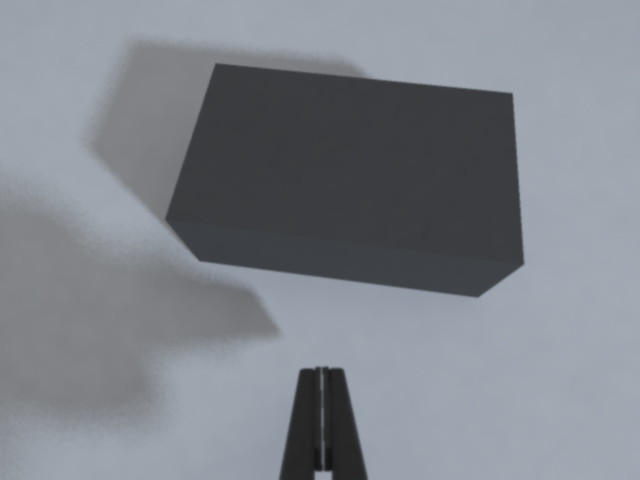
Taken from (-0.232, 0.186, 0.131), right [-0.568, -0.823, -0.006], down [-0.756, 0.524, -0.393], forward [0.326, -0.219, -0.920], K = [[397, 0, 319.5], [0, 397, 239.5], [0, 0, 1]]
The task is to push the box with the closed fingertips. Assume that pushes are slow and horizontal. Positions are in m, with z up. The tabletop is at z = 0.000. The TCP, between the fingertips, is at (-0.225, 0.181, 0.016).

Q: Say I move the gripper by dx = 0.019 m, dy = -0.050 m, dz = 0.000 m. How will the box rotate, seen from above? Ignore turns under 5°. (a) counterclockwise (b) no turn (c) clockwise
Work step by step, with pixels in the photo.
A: The push goes from (321, 377) to (416, 232).
In the photo, it goes mostly up.
The center of mass is at (347, 181).
The push's line passes right of the center of mass.
Pushing up, right of the center of mass, turns it counterclockwise.
Answer: a
